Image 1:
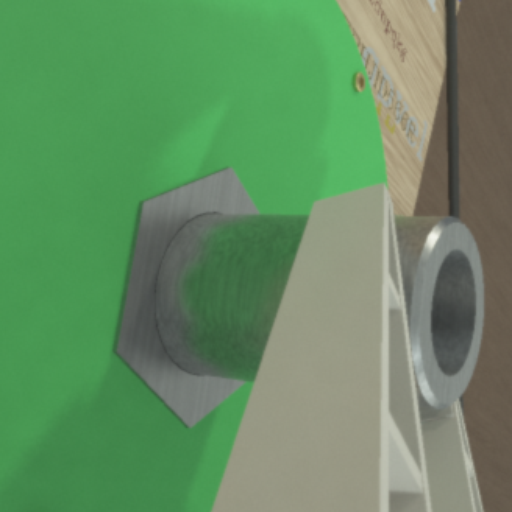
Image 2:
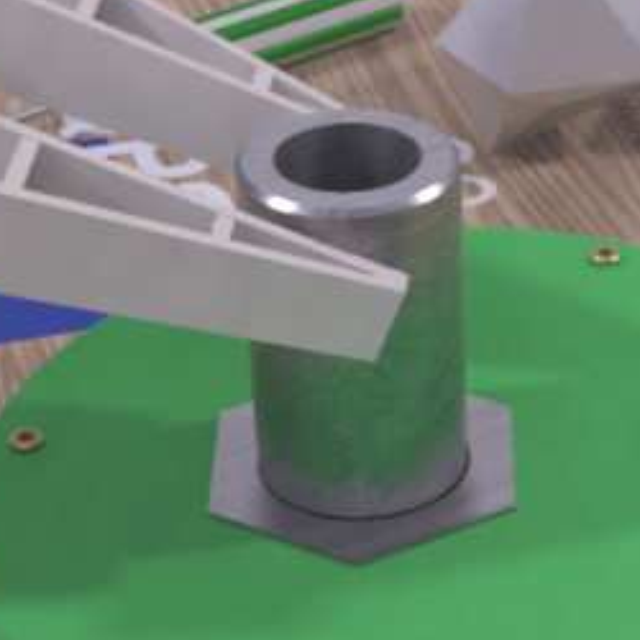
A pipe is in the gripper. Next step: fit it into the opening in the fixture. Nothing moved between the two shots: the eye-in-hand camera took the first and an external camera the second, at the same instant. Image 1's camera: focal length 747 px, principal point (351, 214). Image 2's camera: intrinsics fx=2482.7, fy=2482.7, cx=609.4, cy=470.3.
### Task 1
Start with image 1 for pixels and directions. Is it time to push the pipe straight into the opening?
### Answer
Yes. It's lined up and straight, so push it straight in.

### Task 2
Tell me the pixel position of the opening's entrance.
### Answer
(211, 293)

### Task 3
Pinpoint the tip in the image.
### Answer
(211, 293)

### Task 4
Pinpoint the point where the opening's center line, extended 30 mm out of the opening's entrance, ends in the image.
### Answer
(330, 302)

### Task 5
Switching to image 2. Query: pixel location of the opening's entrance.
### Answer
(364, 457)

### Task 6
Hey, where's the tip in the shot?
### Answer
(363, 455)

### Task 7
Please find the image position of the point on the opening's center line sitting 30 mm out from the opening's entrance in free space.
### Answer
(356, 305)

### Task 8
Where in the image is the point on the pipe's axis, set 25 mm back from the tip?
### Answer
(356, 328)

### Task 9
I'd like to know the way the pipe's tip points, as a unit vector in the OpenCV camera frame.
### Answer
[-0.01, 0.82, 0.57]

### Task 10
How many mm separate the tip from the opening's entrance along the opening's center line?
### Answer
0.3 mm

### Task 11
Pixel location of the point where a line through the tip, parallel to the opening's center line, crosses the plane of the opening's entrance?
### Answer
(363, 457)

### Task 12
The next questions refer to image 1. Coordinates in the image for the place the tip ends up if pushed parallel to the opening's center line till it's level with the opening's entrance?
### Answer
(210, 293)
